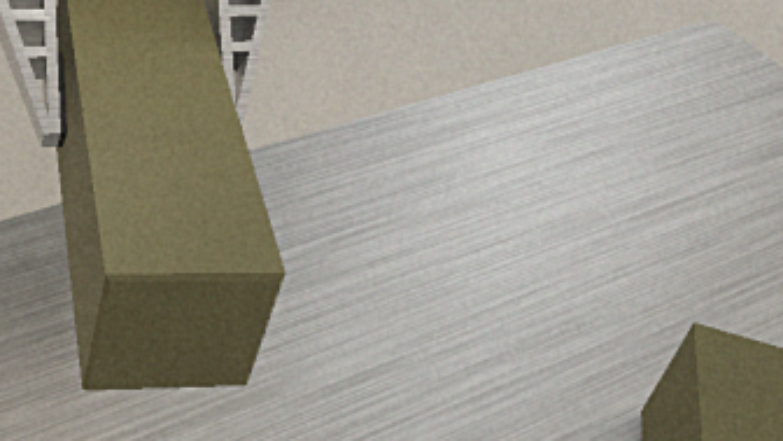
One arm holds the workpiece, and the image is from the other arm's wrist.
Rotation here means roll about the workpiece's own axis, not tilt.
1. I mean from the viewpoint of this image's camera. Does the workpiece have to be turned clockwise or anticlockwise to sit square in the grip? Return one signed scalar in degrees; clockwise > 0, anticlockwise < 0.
-5

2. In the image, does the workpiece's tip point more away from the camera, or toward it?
Toward
